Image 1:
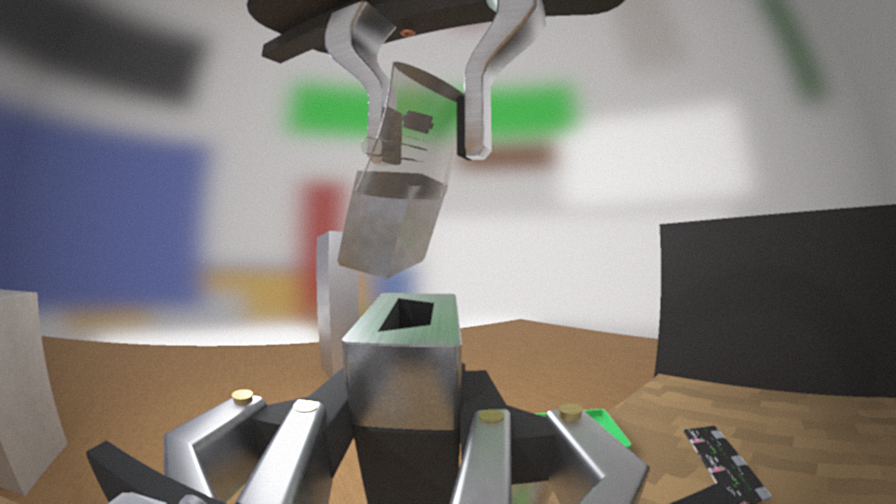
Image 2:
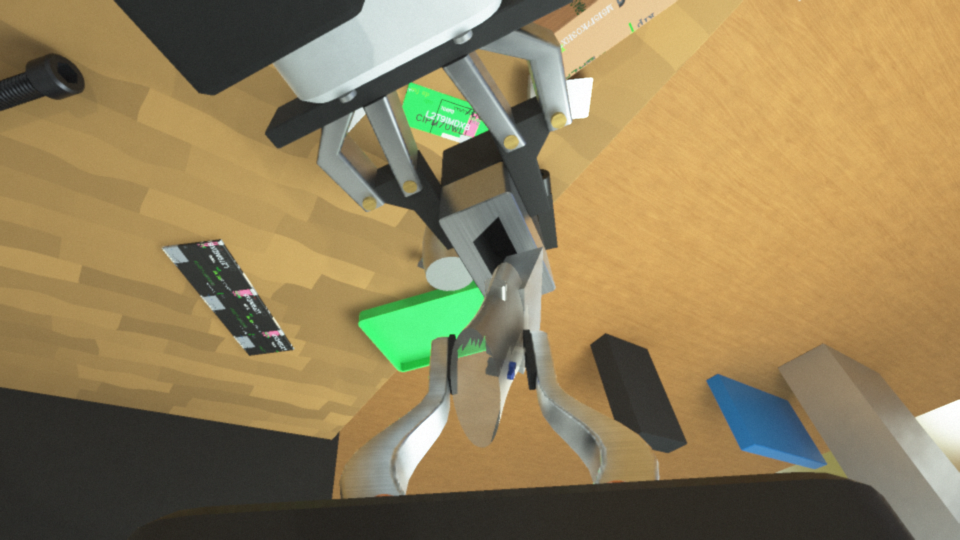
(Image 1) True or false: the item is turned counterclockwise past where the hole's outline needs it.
False
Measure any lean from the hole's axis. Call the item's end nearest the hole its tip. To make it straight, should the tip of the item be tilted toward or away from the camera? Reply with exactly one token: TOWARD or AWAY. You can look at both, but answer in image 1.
TOWARD
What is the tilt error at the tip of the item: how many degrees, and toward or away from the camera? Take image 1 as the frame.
16° away from the camera
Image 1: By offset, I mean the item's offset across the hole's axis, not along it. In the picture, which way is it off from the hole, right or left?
left
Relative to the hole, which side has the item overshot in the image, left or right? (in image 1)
Left
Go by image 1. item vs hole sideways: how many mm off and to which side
5 mm, left
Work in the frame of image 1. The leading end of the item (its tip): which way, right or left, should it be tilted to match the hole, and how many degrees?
Right, 15°
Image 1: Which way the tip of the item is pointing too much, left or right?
It points too much to the left.
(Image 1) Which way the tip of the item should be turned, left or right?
It should be turned to the right.
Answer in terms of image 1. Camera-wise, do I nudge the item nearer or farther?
nearer
